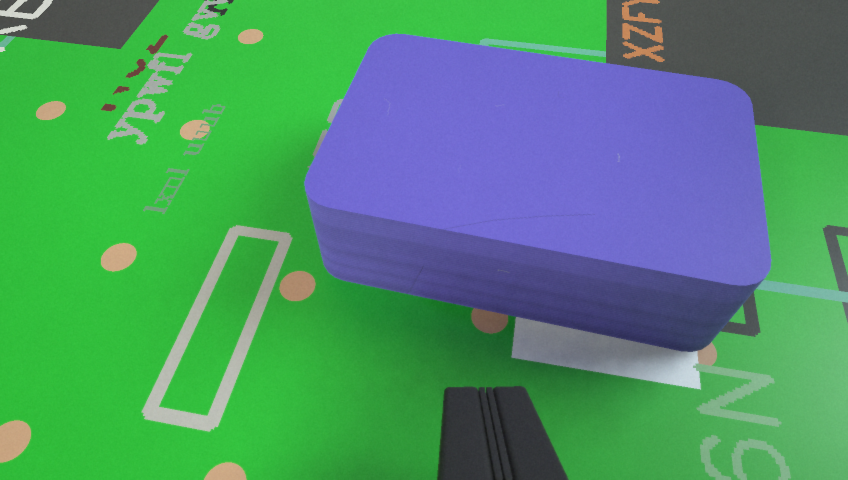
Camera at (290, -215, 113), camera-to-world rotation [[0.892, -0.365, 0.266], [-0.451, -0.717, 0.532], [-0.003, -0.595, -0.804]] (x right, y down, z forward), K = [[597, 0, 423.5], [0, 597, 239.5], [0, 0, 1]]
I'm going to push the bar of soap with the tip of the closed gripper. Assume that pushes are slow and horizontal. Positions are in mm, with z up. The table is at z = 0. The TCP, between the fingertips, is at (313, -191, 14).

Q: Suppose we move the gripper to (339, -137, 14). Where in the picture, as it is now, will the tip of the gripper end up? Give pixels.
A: (459, 172)

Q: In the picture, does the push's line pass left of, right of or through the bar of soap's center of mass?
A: Left of it

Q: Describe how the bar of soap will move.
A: It slides, and turns clockwise by about 25° (seen from above).
